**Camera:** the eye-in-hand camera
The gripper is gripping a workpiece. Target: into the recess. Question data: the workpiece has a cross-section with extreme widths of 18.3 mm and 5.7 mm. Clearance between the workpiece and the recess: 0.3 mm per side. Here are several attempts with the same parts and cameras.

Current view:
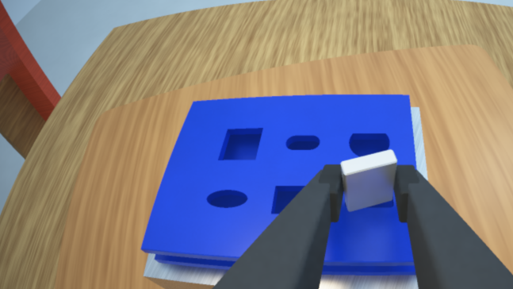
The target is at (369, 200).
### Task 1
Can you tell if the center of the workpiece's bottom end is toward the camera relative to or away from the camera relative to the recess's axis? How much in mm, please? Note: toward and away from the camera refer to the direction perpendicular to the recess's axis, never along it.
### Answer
Toward, 0.2 mm
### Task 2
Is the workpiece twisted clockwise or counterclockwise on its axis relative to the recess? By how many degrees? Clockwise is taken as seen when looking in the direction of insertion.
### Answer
Counterclockwise, 17.5°
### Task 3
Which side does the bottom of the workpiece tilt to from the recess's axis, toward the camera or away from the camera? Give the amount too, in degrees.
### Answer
0.0°
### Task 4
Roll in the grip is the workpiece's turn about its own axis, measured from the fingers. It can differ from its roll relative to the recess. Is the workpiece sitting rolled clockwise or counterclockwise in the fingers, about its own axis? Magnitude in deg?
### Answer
Counterclockwise, 17.5°

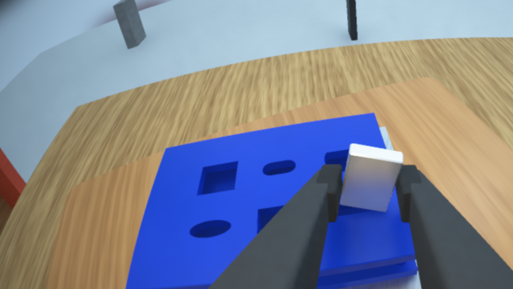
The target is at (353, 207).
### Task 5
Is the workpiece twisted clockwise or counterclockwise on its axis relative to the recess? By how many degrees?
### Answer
Clockwise, 13.3°
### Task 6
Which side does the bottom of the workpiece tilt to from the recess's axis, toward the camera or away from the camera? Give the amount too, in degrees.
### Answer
Toward, 1.0°
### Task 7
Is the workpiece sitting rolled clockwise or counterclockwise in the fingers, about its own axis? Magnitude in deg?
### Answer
Clockwise, 2.7°

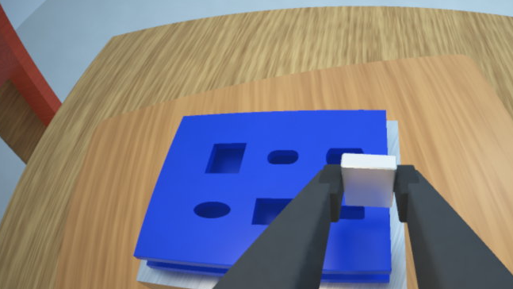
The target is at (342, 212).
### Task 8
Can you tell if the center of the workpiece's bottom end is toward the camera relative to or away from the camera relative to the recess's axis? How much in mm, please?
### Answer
Toward, 1.1 mm
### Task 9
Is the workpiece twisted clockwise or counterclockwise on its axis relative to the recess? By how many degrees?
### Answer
Clockwise, 3.4°
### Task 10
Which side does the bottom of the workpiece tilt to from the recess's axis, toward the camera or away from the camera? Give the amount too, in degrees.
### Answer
0.0°
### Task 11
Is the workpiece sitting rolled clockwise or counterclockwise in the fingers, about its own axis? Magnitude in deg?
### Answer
Clockwise, 3.4°

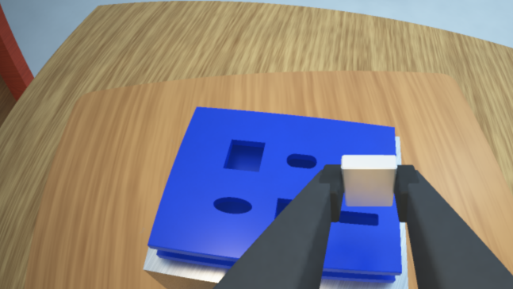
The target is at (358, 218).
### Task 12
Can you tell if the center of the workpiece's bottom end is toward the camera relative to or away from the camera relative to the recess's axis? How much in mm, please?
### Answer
Toward, 5.3 mm
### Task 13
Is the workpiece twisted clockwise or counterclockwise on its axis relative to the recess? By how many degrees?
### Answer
0.0°
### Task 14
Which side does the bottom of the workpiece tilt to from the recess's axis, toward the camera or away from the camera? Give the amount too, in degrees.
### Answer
Away, 3.7°
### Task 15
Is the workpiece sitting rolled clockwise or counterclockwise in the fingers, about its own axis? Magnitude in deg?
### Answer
0.0°

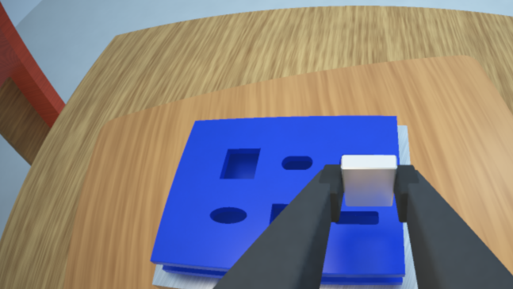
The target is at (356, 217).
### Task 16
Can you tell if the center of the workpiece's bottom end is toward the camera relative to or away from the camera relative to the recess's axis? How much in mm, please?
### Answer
Toward, 0.5 mm
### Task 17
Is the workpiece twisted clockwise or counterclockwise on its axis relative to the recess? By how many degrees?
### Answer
0.0°
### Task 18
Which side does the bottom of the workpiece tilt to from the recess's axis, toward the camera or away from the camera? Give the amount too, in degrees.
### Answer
0.0°
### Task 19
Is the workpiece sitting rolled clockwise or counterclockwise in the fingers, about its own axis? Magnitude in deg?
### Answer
0.0°

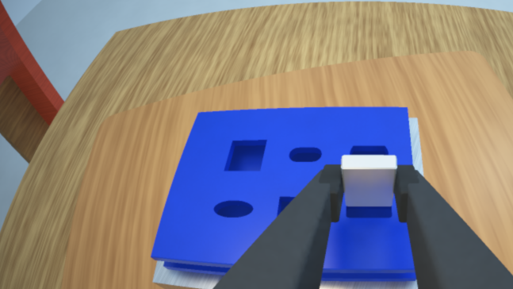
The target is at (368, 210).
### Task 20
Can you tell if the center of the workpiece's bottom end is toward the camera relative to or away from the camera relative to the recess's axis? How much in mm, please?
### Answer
0.0 mm
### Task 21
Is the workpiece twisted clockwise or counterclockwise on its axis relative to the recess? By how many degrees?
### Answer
0.0°
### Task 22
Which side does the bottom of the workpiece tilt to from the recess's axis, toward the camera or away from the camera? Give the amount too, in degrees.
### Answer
0.0°
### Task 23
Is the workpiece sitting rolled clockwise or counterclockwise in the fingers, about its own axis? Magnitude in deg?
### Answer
0.0°

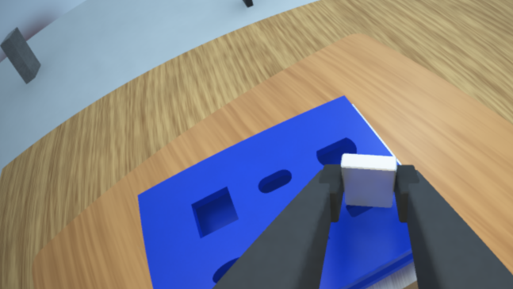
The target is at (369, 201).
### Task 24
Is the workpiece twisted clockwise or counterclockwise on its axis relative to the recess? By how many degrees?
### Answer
Clockwise, 34.2°
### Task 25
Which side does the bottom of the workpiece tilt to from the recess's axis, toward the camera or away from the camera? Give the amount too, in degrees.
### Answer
Away, 1.2°
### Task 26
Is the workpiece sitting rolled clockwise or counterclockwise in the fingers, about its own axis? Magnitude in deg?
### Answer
Clockwise, 4.3°

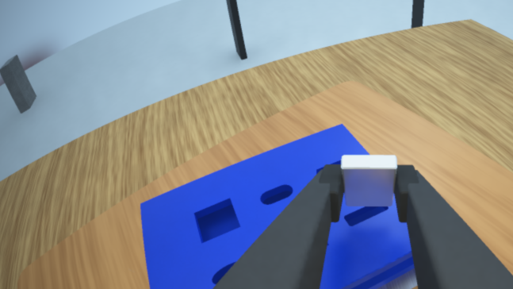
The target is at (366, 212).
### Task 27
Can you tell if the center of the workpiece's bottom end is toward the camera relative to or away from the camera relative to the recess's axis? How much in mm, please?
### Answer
Toward, 2.0 mm
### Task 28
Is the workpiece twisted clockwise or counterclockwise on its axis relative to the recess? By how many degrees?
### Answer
Clockwise, 30.7°
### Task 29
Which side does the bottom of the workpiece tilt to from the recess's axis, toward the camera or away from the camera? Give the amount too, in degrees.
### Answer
Away, 11.0°
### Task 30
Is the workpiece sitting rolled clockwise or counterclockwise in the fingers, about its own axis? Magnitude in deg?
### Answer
0.0°
